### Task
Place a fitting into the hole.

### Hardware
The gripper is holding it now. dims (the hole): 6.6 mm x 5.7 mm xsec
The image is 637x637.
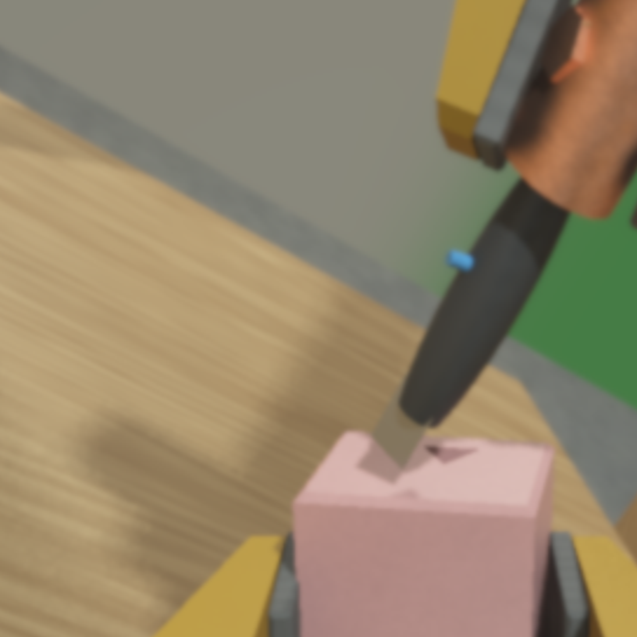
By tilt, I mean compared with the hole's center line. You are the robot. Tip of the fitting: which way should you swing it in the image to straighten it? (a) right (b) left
a
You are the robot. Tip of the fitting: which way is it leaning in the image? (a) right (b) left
b
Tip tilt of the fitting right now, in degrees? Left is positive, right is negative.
+26.6°
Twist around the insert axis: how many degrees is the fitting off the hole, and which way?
27.3°, counterclockwise
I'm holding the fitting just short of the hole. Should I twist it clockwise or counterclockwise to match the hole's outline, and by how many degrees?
Clockwise, 27.3 degrees.
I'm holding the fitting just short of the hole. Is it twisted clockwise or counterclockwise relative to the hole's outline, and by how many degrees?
Counterclockwise, 27.3 degrees.
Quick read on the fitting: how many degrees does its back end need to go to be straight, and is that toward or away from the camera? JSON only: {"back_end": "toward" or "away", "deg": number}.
{"back_end": "away", "deg": 14.4}
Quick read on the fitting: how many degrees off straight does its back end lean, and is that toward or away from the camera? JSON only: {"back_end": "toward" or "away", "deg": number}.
{"back_end": "toward", "deg": 14.4}
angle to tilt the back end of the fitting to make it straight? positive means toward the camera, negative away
-14.4°
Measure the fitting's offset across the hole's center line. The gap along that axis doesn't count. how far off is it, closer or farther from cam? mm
closer, 9.5 mm
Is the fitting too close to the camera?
Yes.
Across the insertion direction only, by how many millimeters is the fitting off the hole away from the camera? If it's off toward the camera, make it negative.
-9.5 mm
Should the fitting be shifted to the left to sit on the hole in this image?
No
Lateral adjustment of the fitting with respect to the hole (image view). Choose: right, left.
Right
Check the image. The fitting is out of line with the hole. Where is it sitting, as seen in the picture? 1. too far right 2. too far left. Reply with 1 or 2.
2
